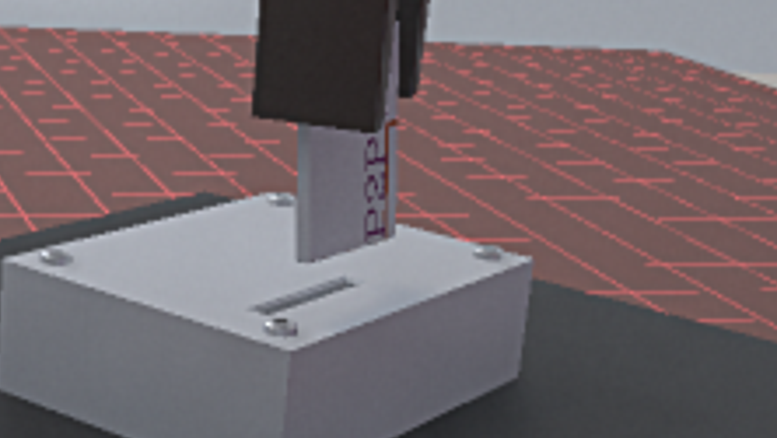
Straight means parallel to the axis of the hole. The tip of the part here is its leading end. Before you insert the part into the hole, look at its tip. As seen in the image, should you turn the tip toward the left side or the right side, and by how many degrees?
The left side, 5.4 degrees
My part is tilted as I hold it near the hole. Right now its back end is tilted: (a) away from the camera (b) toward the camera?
a
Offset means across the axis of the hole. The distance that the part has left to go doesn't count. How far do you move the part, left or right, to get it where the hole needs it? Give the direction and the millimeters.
4.9 mm left
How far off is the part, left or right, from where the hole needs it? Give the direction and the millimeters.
4.9 mm right
